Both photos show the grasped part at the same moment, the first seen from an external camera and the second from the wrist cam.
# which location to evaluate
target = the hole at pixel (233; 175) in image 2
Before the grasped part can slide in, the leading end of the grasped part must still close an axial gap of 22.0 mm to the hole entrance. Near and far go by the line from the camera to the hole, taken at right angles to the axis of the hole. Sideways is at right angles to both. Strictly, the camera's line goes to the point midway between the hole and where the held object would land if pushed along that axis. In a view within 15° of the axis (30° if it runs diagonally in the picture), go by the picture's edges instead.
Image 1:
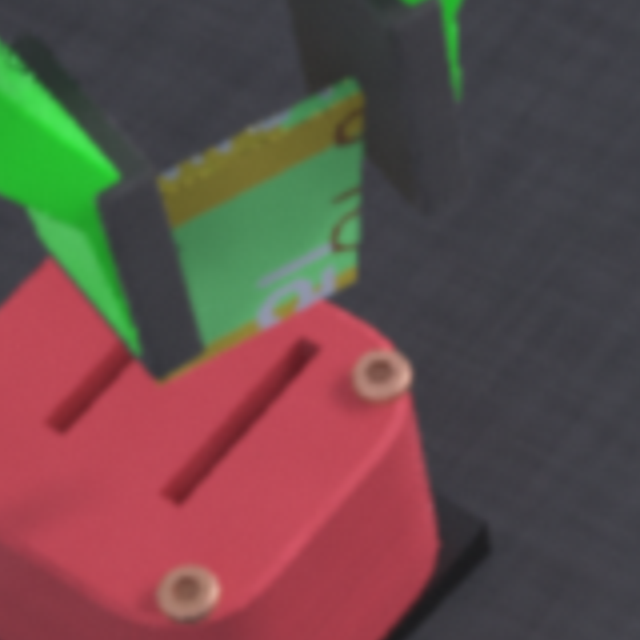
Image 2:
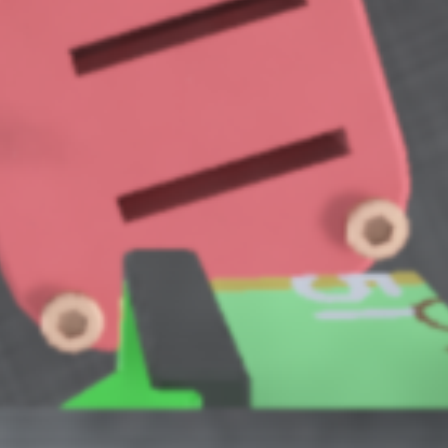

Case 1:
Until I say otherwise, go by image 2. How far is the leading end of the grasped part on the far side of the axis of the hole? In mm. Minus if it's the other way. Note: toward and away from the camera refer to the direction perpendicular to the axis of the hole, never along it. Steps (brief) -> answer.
Image 2: leading end at (285, 286), hole at (233, 175)
Image 1: leading end at (252, 326), hole at (241, 419)
Let g be the gap along the axis, d the offset away from image 2's camera, and s the offset to the right in image 2
s ≈ -1.4 mm
In image 2 it looks 11.0 mm out along the axis: 0.25 g + 0.97 d + 0.02 s = 11.0
In image 1 it looks 8.9 mm out along the axis: 0.58 g - 0.5 d + 0.65 s = 8.9
Solving: g = 21.9 mm, d = 5.7 mm
Answer: 5.7

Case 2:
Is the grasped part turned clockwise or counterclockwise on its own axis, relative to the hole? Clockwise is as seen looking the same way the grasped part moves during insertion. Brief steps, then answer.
Across its leading end, its midline runs from (154, 291) to (413, 282)
Matched to the hole, that would run from (159, 328) to (410, 245)
So it's rolled about 18° clockwise
Answer: Clockwise

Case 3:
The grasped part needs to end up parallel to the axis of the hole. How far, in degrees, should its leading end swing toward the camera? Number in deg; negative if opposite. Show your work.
If it were straight, the grasped part would be seen about 19° from end-on
It's seen about 28° from end-on
Its rear end leans 28 - 19 = 9° away from the camera, so its leading end points toward the camera
Answer: -9

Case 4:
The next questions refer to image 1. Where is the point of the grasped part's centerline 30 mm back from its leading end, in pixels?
(252, 150)

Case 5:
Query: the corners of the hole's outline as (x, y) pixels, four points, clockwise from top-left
(301, 334), (323, 347), (179, 507), (157, 493)

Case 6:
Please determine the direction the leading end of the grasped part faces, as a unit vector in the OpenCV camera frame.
[-0.12, 0.46, 0.88]

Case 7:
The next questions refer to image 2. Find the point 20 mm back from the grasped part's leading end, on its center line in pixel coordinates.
(354, 388)

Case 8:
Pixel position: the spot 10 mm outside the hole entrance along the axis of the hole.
(247, 197)

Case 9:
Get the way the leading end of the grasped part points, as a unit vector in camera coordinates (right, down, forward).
[-0.10, -0.24, 0.97]

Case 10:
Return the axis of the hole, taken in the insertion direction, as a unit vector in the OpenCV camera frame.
[0.00, -0.13, 0.99]

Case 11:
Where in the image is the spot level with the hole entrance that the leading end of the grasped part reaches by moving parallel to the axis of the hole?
(249, 226)

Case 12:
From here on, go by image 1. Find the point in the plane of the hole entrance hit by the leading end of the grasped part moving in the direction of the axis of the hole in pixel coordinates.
(283, 444)

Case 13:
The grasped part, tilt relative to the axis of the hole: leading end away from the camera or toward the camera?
Away

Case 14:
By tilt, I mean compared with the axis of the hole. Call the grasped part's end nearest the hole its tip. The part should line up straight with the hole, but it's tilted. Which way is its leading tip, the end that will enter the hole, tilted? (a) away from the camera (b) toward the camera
a
